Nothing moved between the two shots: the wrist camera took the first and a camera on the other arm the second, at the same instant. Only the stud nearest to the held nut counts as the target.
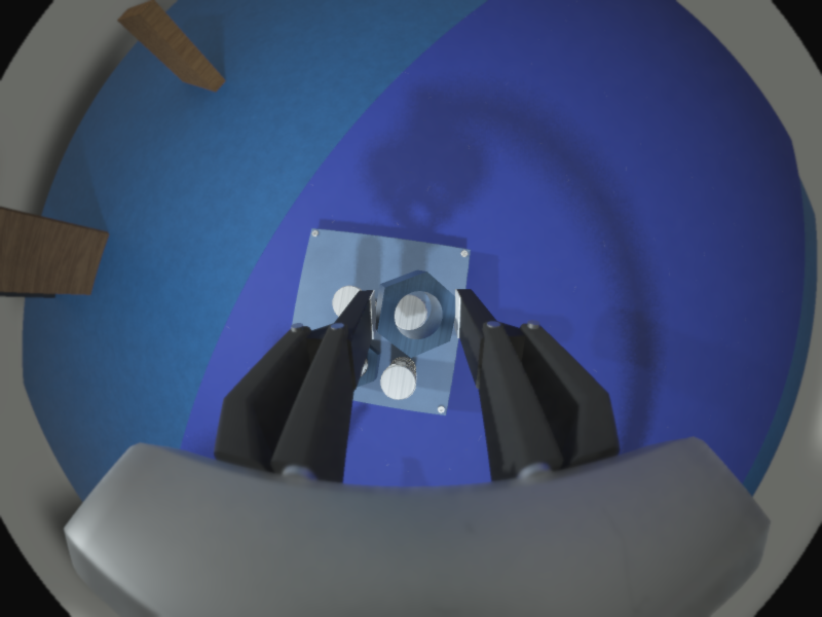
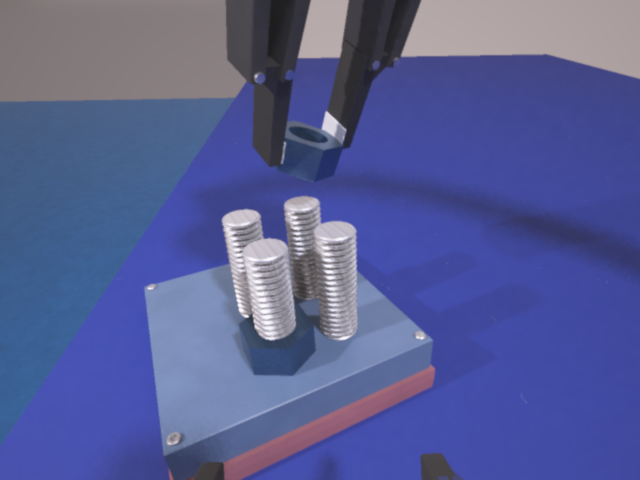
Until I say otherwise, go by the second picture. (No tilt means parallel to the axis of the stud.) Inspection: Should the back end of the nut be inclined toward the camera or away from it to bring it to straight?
The back end should be inclined 6° away from the camera.

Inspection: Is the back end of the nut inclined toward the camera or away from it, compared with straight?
The back end is inclined 6° toward the camera.

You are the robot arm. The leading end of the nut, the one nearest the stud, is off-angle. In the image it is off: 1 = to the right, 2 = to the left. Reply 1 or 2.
2

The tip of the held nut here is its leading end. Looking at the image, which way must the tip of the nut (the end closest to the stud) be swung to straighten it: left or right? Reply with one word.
right

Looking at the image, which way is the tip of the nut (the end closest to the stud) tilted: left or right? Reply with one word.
left
